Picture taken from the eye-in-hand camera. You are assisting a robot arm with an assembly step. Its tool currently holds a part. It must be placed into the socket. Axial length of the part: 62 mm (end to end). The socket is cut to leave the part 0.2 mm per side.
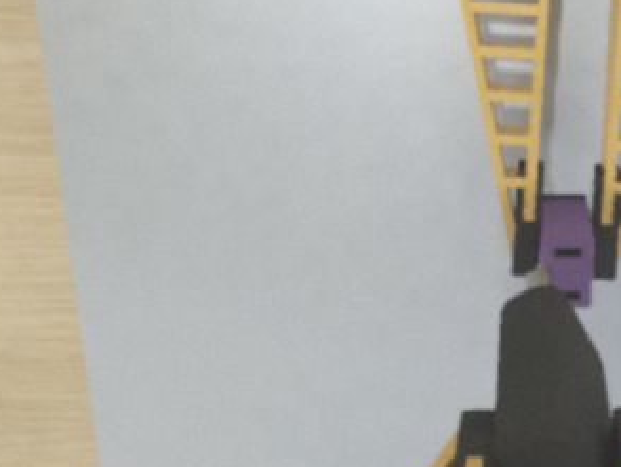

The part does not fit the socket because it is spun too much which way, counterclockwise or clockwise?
counterclockwise

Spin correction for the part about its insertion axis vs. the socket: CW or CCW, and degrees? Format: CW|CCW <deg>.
CW 27

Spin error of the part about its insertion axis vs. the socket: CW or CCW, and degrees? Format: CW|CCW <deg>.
CCW 27

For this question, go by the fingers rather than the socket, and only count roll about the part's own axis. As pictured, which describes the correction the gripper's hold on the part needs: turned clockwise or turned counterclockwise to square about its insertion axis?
It needs to be turned clockwise.

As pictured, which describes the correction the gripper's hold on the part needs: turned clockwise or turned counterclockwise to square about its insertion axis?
It needs to be turned clockwise.

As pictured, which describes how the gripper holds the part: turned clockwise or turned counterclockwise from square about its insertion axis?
It's held turned counterclockwise from square.

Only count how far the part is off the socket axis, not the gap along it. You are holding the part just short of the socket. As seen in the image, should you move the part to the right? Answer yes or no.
Yes

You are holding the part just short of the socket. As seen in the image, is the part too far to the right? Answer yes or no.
No

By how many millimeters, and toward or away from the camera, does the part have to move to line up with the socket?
2 mm toward the camera.

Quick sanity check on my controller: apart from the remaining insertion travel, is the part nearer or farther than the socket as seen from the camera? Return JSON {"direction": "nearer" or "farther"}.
{"direction": "farther"}

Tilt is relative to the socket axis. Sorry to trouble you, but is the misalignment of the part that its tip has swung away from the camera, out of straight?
Yes

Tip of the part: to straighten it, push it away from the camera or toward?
Toward

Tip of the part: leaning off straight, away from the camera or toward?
Away
